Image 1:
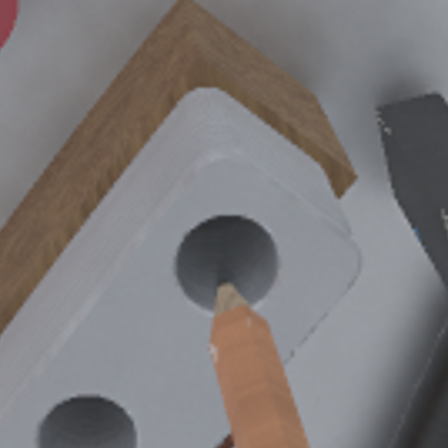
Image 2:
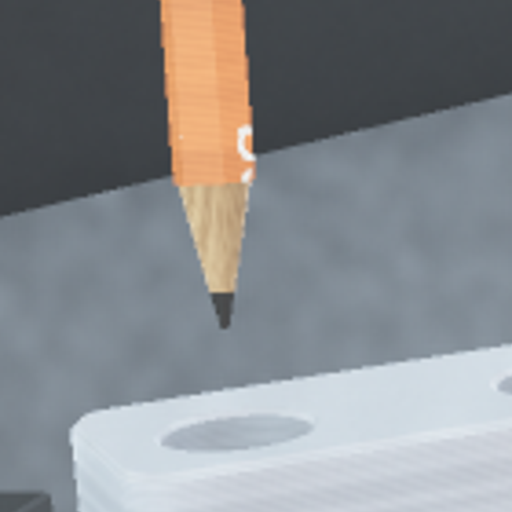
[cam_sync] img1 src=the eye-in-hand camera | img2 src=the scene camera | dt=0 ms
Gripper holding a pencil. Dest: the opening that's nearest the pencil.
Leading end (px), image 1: (222, 279)
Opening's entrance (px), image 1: (227, 266)
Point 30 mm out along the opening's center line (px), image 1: (245, 342)
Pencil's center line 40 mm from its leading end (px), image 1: (266, 427)
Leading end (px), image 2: (225, 328)
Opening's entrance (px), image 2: (236, 429)
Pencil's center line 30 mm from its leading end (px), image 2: (204, 51)
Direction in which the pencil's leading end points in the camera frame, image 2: [0.07, 1.00, 0.00]
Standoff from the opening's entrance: 12.1 mm
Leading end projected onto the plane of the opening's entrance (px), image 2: (235, 436)
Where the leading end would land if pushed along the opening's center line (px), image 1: (216, 251)
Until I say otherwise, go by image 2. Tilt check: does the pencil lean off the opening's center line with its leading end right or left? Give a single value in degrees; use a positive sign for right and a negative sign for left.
-2
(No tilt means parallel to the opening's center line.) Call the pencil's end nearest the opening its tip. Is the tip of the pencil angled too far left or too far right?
Too far left
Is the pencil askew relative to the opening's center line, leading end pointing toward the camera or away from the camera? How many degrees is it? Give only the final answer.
Toward, 8°
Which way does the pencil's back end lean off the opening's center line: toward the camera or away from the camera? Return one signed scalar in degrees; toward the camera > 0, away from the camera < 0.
-8
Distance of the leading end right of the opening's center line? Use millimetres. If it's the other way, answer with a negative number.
-0.2
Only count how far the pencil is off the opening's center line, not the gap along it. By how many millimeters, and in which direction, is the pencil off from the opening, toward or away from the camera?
3.1 mm toward the camera
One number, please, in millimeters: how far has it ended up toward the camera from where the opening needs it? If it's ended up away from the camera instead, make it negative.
+3.1 mm
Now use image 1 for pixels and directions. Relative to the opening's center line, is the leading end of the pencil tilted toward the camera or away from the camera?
Toward
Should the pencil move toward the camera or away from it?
away
